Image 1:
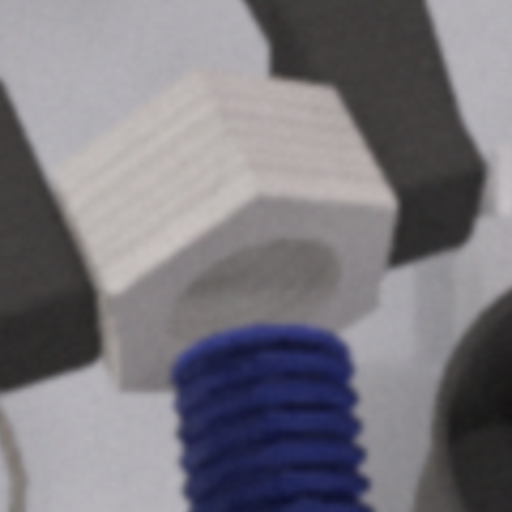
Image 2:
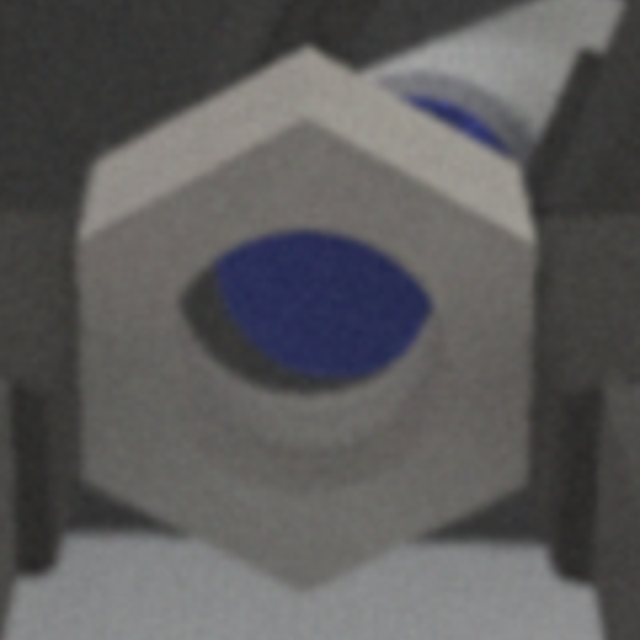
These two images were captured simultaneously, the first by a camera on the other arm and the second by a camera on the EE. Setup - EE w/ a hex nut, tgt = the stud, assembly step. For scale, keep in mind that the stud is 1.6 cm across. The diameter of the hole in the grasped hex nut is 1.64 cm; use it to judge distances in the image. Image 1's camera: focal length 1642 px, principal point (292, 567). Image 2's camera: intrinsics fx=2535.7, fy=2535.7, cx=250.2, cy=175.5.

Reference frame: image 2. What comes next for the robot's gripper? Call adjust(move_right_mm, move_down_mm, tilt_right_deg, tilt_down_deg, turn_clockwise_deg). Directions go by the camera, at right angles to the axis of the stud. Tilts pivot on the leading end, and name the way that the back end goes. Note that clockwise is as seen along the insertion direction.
adjust(0.0, 0.0, -15, -11, 0)
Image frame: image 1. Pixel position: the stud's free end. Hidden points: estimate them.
(260, 359)
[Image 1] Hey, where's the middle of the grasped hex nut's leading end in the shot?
(254, 302)
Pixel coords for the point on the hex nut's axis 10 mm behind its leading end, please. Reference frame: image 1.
(210, 215)
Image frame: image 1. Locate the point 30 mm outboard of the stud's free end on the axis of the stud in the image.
(224, 50)
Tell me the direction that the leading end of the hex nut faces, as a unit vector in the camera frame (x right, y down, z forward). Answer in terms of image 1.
[0.39, 0.83, -0.39]
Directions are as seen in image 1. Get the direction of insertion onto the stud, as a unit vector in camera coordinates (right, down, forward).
[0.11, 0.96, -0.26]
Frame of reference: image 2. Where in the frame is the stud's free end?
(328, 261)
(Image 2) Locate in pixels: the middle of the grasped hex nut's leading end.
(305, 275)
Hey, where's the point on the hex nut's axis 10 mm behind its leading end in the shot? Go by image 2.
(305, 339)
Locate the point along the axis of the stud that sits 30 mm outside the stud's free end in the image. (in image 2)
(179, 361)
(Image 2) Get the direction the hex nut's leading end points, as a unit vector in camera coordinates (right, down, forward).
[0.02, -0.33, 0.94]
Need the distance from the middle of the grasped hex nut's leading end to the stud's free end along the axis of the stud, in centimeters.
0.5
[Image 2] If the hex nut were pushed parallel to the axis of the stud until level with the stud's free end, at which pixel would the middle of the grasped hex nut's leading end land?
(327, 260)
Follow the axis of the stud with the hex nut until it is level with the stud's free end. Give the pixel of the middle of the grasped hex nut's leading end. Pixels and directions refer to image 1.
(260, 359)
